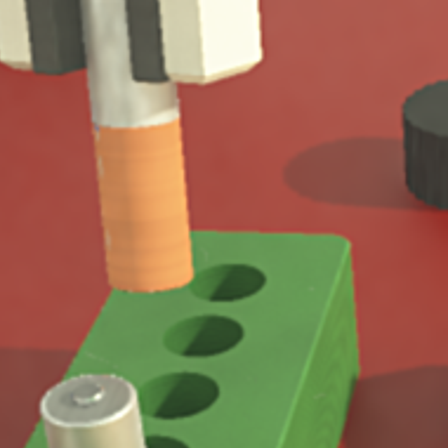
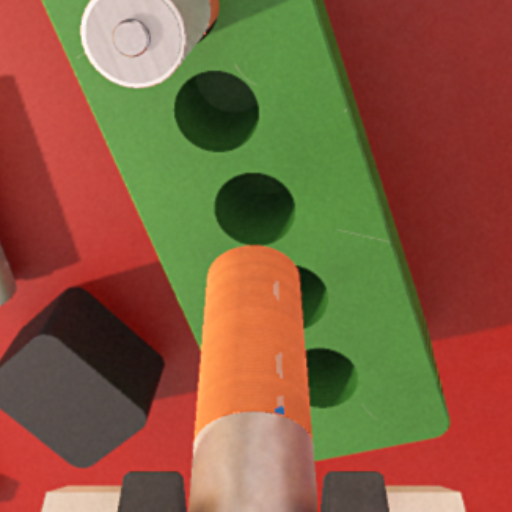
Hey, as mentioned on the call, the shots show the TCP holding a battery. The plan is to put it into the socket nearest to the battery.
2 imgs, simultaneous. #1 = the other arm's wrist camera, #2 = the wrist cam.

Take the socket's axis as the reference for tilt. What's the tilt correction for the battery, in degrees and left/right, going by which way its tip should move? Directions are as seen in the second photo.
7° right
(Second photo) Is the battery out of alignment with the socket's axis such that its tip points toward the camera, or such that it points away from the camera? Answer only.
toward
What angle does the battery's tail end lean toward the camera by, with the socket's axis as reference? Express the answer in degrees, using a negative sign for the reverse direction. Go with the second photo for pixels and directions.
-10
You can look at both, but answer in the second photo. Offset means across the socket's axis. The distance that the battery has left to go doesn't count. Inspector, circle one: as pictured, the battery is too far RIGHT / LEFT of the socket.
Right
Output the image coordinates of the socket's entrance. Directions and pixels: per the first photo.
(176, 395)
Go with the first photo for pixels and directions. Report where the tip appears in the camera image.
(150, 281)
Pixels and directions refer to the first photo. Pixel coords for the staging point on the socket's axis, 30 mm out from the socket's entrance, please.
(155, 249)
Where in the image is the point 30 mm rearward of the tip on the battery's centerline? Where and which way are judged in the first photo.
(135, 110)
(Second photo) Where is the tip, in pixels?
(253, 278)
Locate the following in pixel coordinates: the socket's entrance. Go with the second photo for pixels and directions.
(254, 210)
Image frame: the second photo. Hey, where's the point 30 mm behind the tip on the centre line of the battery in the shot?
(253, 459)
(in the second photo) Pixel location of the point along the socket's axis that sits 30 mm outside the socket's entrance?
(236, 302)
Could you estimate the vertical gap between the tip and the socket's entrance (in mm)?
23.4 mm
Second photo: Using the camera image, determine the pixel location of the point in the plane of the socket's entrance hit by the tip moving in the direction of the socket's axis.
(264, 210)
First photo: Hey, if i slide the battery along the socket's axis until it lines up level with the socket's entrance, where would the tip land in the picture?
(167, 392)
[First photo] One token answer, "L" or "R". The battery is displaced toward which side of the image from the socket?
L
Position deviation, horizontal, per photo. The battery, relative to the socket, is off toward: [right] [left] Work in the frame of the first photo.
Left
